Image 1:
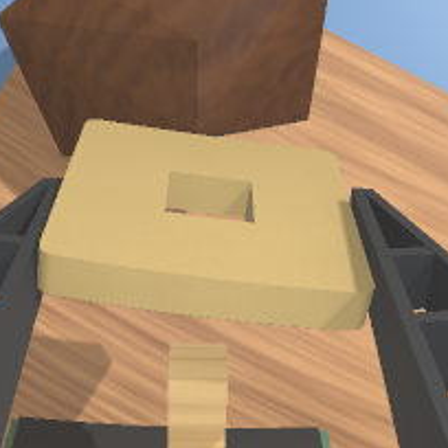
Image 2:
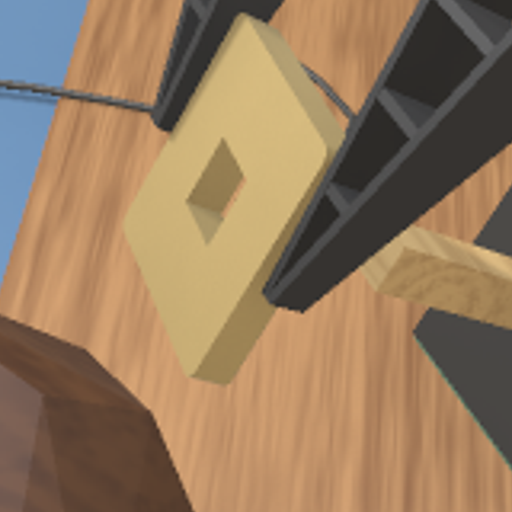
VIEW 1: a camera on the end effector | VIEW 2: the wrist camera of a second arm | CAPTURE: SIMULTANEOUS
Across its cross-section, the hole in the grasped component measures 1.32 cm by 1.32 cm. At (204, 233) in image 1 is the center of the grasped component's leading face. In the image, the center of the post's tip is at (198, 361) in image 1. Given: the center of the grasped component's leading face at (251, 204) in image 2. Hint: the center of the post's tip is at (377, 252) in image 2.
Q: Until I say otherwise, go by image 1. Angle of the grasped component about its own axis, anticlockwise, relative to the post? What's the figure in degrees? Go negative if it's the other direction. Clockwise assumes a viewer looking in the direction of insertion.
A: -1
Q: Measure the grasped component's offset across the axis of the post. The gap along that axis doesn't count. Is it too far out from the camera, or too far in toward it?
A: Too far in toward the camera, 1.6 mm.
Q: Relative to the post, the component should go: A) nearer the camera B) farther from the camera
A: B
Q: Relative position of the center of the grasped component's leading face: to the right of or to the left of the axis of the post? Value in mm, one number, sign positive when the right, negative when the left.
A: 0.4
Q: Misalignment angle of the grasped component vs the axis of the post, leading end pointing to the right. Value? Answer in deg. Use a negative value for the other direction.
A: -6
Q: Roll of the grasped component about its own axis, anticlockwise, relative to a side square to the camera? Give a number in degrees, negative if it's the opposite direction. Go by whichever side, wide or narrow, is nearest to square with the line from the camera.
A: 4
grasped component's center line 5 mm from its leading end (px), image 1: (208, 206)
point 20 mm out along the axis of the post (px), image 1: (200, 271)
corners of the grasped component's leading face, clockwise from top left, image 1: (83, 151), (326, 184), (366, 333), (33, 293)
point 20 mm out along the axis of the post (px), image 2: (289, 226)
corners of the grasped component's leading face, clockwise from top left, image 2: (276, 24), (367, 167), (226, 392), (155, 235)
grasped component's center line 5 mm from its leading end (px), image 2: (225, 195)
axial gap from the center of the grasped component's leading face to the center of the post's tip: 28.5 mm
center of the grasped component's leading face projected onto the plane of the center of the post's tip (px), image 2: (381, 244)
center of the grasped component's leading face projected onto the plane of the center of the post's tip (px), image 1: (200, 367)
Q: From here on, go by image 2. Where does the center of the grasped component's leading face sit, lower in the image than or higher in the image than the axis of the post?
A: higher
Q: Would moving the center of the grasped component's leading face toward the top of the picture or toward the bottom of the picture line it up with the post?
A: down
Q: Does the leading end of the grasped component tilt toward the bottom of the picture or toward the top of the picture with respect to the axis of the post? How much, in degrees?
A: 2 degrees down
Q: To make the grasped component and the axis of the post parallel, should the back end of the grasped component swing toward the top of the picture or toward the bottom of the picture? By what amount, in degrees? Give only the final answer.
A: 2 degrees down
